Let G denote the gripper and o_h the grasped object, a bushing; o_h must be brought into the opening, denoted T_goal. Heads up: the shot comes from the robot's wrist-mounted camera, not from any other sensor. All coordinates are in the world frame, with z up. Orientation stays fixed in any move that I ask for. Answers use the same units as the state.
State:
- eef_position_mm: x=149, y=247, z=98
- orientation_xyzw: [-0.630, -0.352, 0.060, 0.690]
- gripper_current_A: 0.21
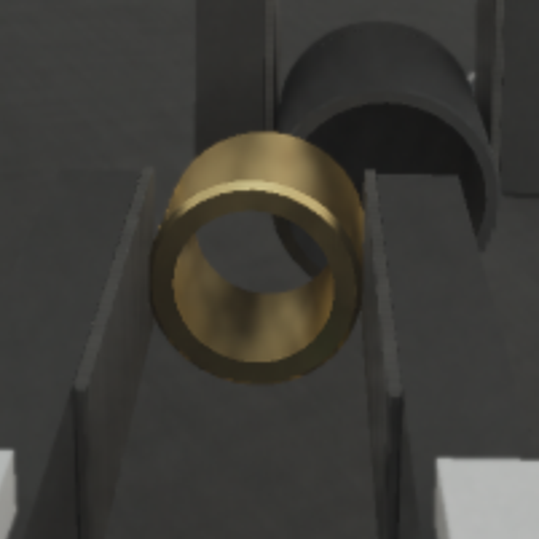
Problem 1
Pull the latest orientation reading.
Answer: [-0.630, -0.352, 0.060, 0.690]
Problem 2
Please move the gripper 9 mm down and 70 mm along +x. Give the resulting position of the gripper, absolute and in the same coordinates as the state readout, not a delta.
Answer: x=219, y=247, z=89
